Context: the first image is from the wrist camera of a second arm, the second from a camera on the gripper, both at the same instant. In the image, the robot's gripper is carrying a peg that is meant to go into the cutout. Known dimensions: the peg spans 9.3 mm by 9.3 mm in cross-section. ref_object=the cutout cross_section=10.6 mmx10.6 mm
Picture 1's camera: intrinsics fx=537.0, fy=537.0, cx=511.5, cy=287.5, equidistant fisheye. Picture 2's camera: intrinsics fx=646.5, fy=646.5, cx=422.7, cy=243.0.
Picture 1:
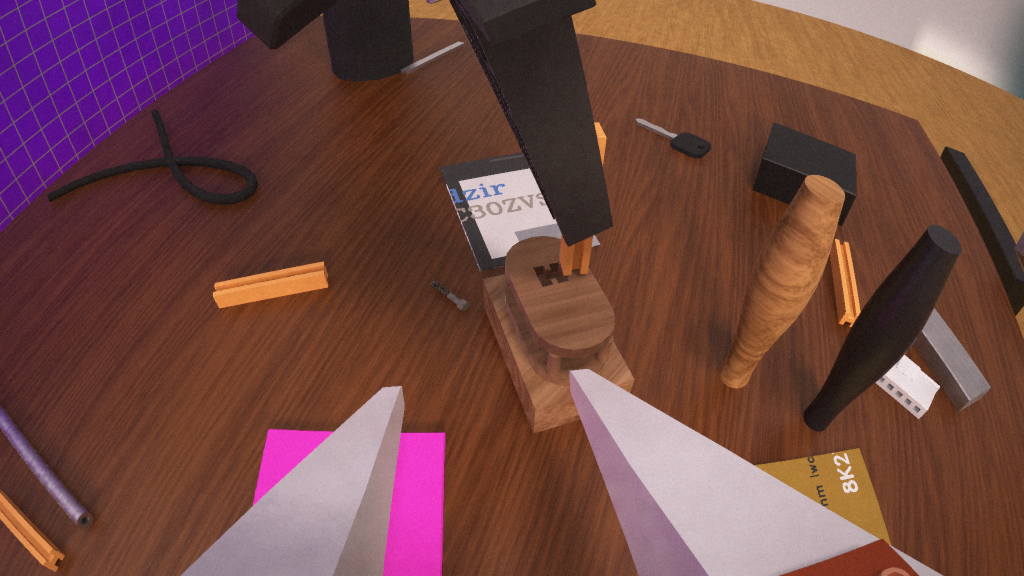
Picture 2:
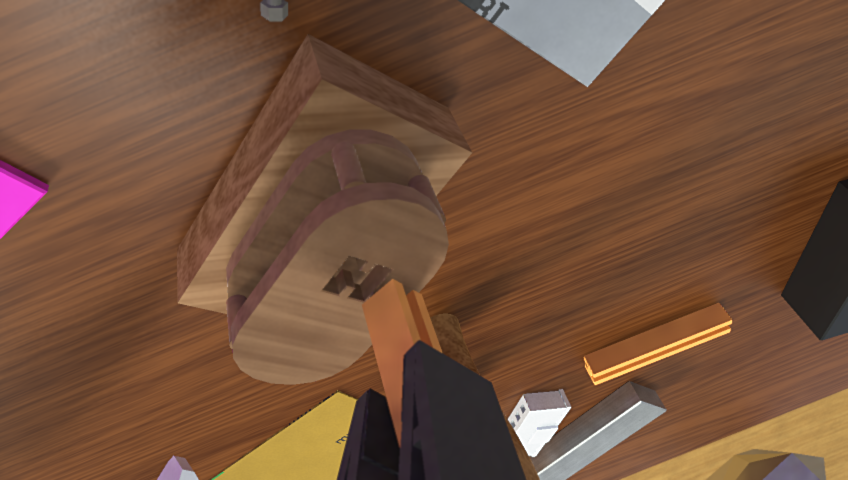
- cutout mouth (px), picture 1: [550, 273]
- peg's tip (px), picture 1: [573, 266]
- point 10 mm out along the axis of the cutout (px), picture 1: [552, 254]
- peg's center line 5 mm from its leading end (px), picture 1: [574, 257]
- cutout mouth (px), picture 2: [357, 280]
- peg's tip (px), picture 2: [391, 298]
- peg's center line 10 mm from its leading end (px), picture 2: [403, 335]
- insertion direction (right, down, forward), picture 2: [-0.27, -0.69, 0.68]
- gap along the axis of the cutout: 2 mm
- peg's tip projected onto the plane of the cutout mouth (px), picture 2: [389, 292]
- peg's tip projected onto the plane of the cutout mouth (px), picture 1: [572, 270]

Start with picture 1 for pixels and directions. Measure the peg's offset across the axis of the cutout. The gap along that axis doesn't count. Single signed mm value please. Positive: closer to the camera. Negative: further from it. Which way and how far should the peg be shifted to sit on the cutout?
3

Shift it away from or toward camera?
Toward

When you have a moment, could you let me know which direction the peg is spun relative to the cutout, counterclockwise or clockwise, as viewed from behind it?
Clockwise

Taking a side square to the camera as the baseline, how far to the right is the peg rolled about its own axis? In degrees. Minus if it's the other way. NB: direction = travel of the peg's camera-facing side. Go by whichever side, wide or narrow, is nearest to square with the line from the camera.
16

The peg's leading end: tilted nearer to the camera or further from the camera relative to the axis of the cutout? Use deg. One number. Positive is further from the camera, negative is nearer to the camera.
0

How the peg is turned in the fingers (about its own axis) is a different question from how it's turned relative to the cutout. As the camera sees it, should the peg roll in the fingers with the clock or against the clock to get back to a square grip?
against the clock
